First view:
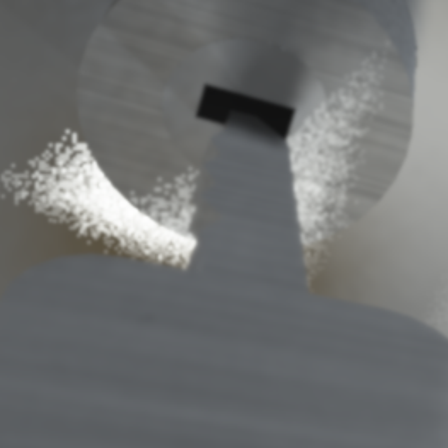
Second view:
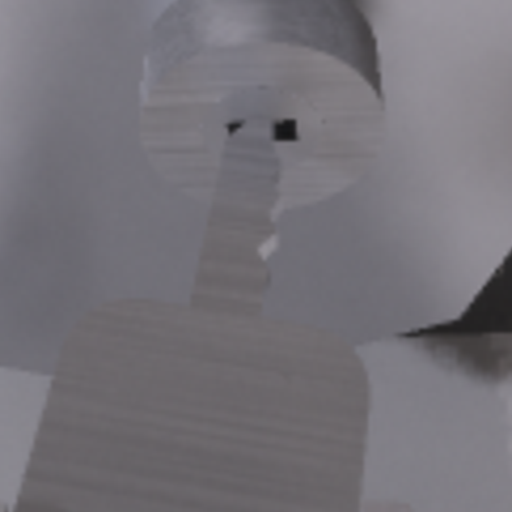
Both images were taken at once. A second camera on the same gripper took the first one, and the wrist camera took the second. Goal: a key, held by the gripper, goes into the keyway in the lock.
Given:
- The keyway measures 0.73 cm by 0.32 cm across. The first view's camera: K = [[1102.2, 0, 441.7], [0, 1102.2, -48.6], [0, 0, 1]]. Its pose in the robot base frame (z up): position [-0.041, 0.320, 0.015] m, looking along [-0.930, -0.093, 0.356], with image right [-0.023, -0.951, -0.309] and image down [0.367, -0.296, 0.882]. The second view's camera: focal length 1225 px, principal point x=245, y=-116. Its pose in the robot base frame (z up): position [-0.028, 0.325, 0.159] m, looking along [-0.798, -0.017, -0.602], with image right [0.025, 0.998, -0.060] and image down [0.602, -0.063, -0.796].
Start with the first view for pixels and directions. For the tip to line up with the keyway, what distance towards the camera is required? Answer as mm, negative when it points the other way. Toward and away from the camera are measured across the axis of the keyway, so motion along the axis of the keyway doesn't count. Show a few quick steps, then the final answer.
The first view: tip at x=237, y=129, keyway at x=245, y=112
The second view: tip at x=263, y=126, keyway at x=262, y=131
Let g be the gap along the axis, d the offset away from the first view's camera, and s the offset to the right in the first view
s ≈ -0.2 mm
In the first view it looks 1.3 mm out along the axis: 0.53 g + 0.85 d = 1.3
In the second view it looks -0.5 mm out along the axis: 0.75 g - 0.66 d + 0.01 s = -0.5
Solving: g = 0.4 mm, d = 1.3 mm
=> 1.3
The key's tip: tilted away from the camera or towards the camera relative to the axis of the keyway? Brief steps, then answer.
Tip at x=237, y=129
30 mm back along its center line: x=252, y=409
If it were straight, that would be at x=138, y=431
The difference has a component of 41.2 px towards the camera
At about 14.76 px/mm, that's 41.2 / 14.76 = 2.8 mm
Its rear end leans asin(2.8 / 30) = 5° that way, so its tip points away from the camera
=> Away
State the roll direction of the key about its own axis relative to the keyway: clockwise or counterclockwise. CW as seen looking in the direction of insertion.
Clockwise
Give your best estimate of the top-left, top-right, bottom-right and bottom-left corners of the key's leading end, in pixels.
x=230, y=110, x=256, y=116, x=245, y=147, x=219, y=141
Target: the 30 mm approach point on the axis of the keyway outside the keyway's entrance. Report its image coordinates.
x=150, y=406
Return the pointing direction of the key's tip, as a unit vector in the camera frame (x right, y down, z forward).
[-0.19, -0.34, 0.92]
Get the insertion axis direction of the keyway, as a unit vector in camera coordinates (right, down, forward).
[0.00, -0.37, 0.93]
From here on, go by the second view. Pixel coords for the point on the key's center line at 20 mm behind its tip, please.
x=229, y=303
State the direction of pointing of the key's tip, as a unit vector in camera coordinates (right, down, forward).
[0.17, -0.67, 0.72]
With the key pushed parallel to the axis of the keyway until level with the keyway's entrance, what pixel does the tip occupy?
x=263, y=122
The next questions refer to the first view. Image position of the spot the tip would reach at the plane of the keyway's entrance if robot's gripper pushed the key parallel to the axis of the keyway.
x=238, y=125
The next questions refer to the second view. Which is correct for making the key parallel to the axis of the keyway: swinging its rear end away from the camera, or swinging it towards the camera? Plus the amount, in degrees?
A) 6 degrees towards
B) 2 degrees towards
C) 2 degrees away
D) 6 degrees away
A
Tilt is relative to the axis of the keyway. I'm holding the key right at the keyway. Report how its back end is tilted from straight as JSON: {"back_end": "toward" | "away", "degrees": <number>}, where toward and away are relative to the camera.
{"back_end": "away", "degrees": 6}
